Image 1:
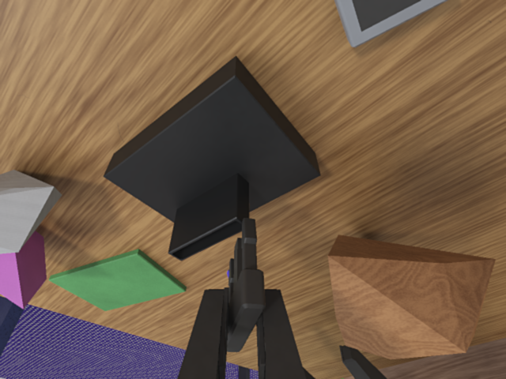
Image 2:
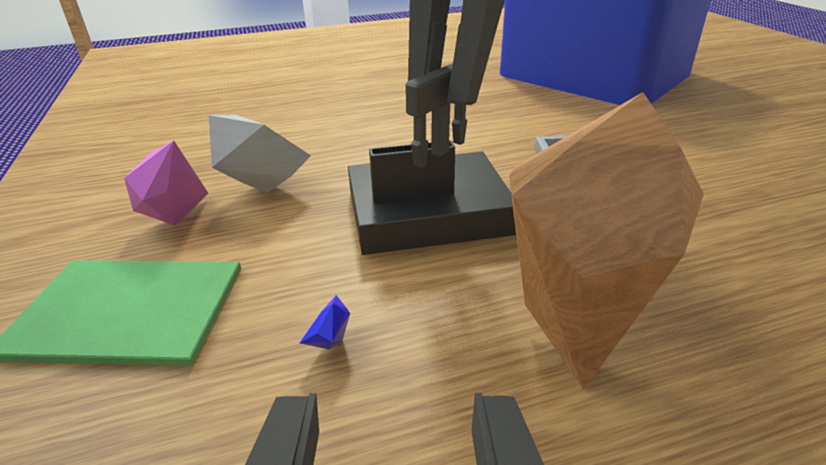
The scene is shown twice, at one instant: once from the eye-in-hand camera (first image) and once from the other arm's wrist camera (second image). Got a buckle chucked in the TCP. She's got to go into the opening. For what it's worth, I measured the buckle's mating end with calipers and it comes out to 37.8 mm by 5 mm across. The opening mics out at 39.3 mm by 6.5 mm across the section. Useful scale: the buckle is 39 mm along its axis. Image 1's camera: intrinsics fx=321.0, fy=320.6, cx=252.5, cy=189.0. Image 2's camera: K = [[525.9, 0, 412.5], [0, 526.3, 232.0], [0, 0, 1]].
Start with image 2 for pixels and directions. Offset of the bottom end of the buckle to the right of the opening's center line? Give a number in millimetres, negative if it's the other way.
13.4
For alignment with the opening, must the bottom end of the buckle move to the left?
yes
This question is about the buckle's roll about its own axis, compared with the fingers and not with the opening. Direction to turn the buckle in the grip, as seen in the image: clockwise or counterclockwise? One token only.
counterclockwise
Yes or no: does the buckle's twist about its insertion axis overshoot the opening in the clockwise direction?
No
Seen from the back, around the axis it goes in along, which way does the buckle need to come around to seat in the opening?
Clockwise
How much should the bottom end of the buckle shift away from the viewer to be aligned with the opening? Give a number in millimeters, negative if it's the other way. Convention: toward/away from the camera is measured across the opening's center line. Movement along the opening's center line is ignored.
7.3
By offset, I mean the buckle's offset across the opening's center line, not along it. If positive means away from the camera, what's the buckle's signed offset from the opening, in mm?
-7.3 mm
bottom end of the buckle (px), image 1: (241, 242)
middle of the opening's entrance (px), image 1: (206, 241)
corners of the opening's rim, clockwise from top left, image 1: (170, 253), (236, 220), (246, 227), (181, 259)
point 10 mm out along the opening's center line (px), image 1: (204, 261)
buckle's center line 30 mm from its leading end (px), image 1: (241, 307)
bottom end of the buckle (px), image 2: (440, 153)
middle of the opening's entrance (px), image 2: (412, 147)
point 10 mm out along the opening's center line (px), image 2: (411, 128)
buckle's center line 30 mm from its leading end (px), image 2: (441, 91)
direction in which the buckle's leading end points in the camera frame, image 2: [0.01, 0.82, 0.57]
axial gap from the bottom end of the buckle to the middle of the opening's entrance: 0.3 mm
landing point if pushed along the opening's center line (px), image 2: (440, 153)
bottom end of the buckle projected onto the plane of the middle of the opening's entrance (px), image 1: (241, 241)
